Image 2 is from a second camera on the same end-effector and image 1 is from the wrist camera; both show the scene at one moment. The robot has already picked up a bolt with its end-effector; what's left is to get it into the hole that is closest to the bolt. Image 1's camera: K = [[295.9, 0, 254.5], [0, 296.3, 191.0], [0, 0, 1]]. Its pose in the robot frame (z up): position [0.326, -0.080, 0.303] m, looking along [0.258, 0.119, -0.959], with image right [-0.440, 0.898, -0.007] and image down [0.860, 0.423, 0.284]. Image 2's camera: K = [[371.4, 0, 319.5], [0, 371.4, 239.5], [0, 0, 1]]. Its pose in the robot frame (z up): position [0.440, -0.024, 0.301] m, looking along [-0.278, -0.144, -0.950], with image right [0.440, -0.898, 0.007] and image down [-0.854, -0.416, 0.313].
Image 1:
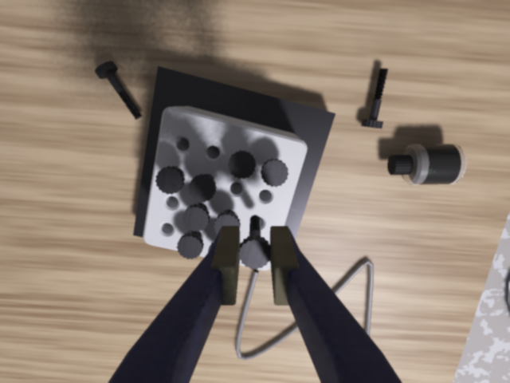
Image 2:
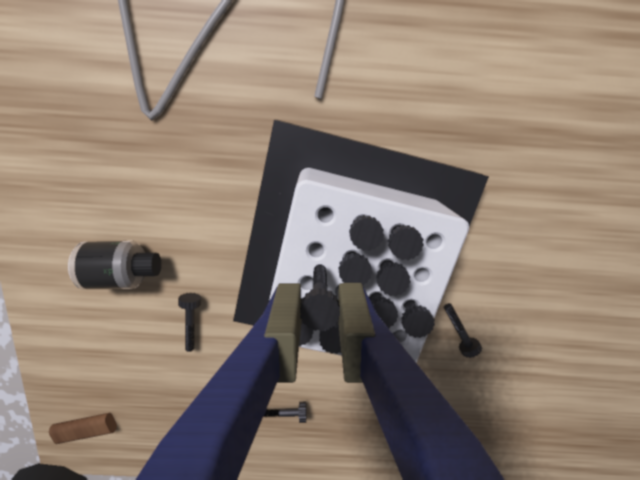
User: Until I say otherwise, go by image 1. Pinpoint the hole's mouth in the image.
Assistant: (257, 223)

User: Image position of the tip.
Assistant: (255, 219)

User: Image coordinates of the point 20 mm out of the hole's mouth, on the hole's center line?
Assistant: (257, 237)

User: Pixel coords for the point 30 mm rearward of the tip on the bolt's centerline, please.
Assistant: (255, 244)

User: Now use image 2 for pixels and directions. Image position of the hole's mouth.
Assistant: (316, 250)

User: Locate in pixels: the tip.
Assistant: (319, 269)

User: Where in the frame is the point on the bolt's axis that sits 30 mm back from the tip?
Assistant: (319, 300)

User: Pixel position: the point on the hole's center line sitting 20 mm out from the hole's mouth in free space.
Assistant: (316, 267)

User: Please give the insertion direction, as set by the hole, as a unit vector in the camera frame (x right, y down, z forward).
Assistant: [-0.01, -0.31, 0.95]

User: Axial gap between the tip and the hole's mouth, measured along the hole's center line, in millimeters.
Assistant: 9 mm

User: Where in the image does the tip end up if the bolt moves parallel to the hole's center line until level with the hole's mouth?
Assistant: (319, 262)

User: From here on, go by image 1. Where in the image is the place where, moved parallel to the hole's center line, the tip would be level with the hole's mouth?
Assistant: (255, 213)

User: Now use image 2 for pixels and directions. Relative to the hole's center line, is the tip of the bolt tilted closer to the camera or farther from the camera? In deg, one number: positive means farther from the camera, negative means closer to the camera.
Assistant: 1

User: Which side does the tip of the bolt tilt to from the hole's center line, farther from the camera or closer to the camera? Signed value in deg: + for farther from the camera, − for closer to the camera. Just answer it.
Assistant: 1

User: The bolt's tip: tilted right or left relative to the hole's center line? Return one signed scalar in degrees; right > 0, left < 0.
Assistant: 0

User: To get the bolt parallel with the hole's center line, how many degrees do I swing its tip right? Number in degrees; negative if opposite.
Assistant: 0

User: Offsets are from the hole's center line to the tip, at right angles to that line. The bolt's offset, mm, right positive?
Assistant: 2 mm

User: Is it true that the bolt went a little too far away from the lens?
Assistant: Yes
